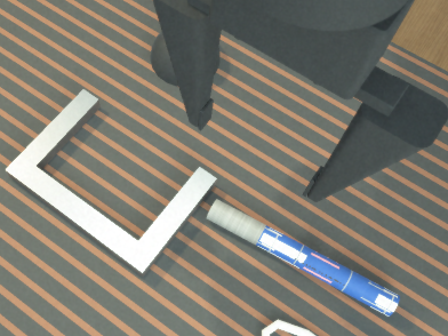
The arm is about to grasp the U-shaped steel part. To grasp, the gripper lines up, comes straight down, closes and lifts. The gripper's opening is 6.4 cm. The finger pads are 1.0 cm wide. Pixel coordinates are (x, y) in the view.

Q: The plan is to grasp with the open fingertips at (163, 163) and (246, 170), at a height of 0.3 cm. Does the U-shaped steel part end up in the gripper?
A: No.
